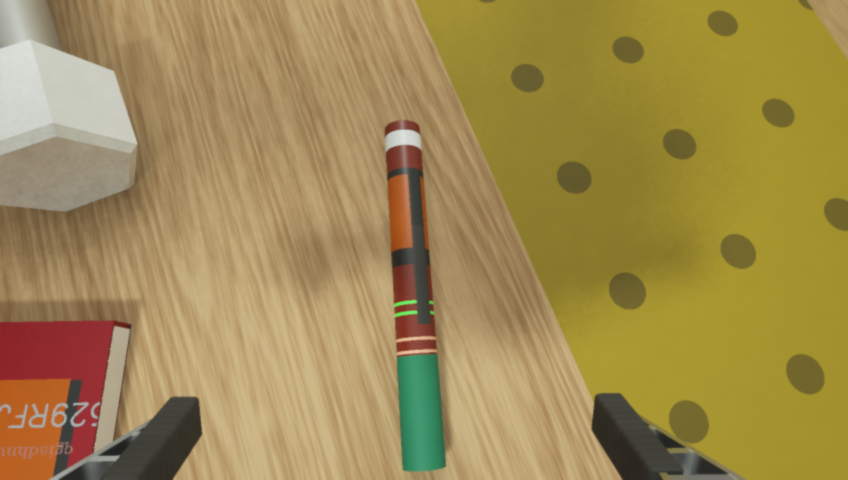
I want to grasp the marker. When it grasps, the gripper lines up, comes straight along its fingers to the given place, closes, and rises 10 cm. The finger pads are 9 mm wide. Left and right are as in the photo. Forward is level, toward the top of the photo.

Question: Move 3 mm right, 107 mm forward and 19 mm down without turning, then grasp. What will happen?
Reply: The fingers miss it, and close on air.

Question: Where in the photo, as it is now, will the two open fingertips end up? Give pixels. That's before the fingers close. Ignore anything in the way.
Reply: (269, 102) and (551, 108)
